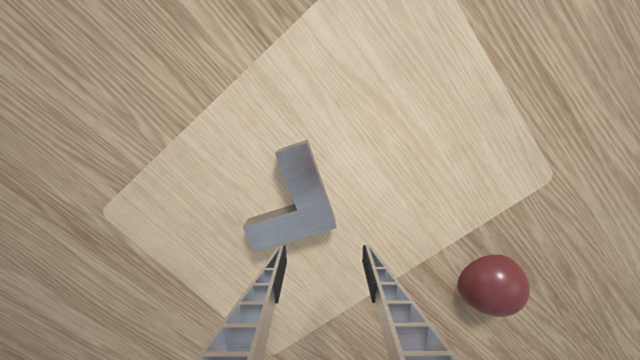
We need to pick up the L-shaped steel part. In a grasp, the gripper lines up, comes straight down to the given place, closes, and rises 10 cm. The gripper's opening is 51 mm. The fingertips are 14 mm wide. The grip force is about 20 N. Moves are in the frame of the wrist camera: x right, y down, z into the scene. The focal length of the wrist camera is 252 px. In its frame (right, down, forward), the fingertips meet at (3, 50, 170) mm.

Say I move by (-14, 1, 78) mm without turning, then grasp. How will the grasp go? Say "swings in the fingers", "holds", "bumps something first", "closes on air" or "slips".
bumps something first
